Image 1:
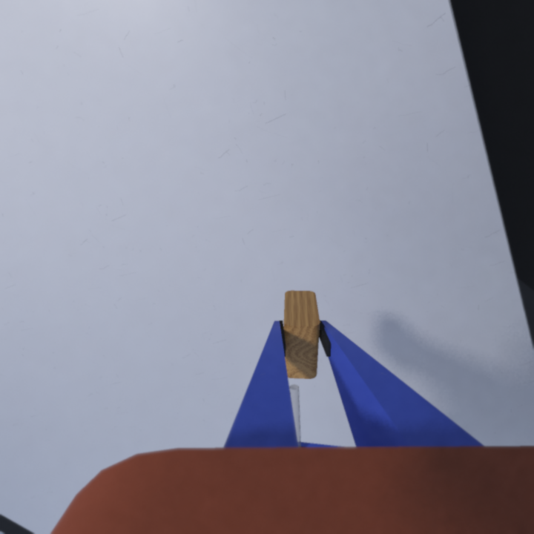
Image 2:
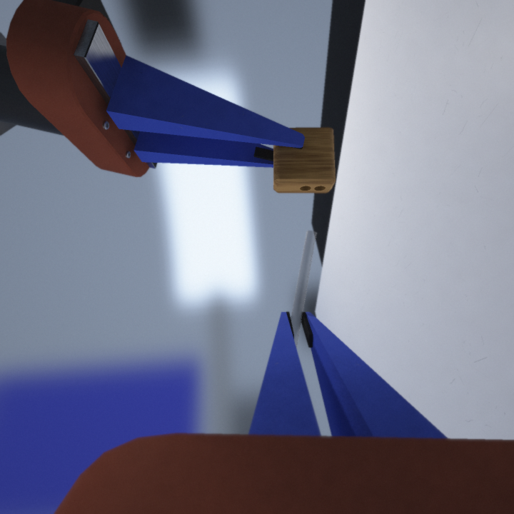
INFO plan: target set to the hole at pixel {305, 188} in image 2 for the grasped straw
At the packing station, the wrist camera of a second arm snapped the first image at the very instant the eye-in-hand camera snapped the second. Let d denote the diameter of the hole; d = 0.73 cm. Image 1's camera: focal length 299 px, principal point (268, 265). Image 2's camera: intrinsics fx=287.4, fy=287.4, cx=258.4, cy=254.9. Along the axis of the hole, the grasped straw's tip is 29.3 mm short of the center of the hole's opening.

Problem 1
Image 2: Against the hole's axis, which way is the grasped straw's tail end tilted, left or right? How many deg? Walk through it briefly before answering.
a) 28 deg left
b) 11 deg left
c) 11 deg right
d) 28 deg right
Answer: Tip at (311, 232)
50 mm back along its center line: (297, 308)
If it were straight, that would be at (313, 310)
The difference has a component of 15.4 px left
At about 1.65 px/mm, that's 15.4 / 1.65 = 9.3 mm
Its tail end leans asin(9.3 / 50) = 11° that way, so its tip points right
Answer: b

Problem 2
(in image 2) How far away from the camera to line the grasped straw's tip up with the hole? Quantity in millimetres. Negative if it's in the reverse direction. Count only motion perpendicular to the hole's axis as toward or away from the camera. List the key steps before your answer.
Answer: Image 2: tip at (311, 232), hole at (305, 188)
Image 1: tip at (294, 387), hole at (299, 356)
Let g be the gap along the axis, d the offset away from image 2's camera, and s the offset to the right in image 2
s ≈ 3.2 mm
In image 2 it looks 28.2 mm out along the axis: 0.91 g + 0.41 d = 28.2
In image 1 it looks -3.0 mm across the axis (right is positive): -0.99 d + 0.11 s = -3.0
Solving: g = 29.5 mm, d = 3.4 mm
Answer: -3.4

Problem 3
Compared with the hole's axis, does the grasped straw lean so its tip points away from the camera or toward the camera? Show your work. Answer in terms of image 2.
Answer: If it were straight, the grasped straw would be seen about 74° from end-on
It's seen about 70° from end-on
Its tail end leans 74 - 70 = 4° toward the camera, so its tip points away from the camera
Answer: away

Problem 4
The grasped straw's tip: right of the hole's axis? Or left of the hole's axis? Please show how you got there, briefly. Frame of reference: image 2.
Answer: Tip at (311, 232), hole at (305, 188)
Gap along the axis ≈ 29.3 mm
Pushed straight in, it lands at (310, 190)
Its miss has a component of 4.8 px right
Scale that way ≈ 1.52 px/mm
Offset = 4.8 / 1.52 = 3.2 mm
Answer: right
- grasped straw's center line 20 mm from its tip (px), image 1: (295, 412)
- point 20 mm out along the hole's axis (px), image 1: (298, 380)
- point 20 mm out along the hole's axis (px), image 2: (306, 217)
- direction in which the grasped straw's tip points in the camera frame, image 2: [0.21, -0.95, 0.23]
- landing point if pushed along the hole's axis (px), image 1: (294, 353)

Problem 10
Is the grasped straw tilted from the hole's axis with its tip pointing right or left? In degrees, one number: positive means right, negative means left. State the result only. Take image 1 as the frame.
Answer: -3
